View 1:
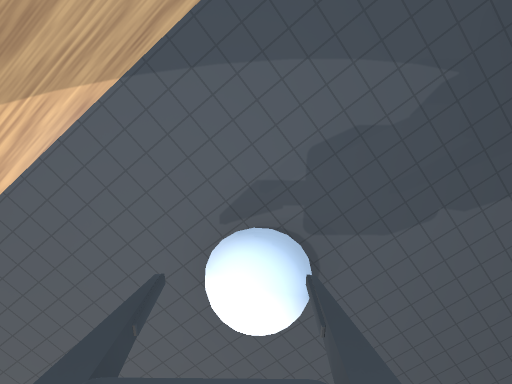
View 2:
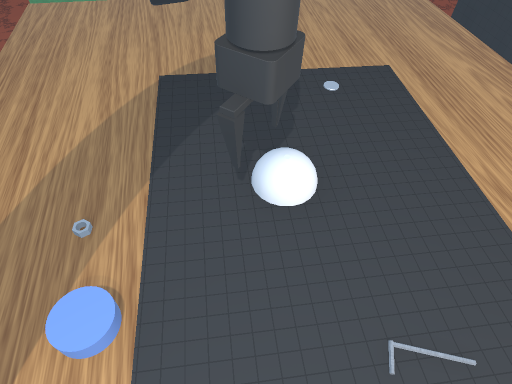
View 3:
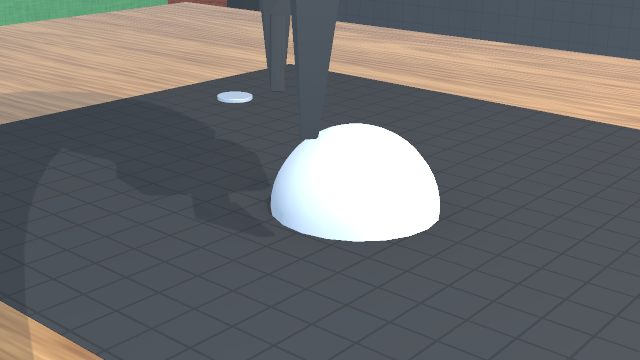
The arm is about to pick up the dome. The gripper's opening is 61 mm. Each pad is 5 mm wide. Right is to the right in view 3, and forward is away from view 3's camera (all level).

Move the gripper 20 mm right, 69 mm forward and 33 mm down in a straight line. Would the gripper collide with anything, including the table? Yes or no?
Yes
